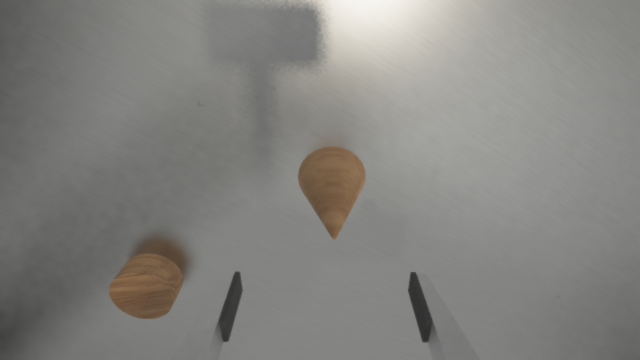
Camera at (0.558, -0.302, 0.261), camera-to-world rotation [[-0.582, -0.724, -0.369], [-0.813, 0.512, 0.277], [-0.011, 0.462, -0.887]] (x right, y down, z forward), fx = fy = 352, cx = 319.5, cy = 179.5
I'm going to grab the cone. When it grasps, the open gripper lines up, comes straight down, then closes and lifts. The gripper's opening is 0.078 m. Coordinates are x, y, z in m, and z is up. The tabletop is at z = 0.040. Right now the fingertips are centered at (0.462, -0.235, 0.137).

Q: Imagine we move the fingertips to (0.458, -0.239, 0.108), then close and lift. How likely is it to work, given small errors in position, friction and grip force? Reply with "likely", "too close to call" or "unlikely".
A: too close to call

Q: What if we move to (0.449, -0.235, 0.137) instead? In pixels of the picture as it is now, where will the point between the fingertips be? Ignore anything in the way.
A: (339, 296)

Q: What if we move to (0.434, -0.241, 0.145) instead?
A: (369, 321)

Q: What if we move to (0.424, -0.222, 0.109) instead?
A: (344, 294)

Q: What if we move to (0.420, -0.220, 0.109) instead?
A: (346, 300)
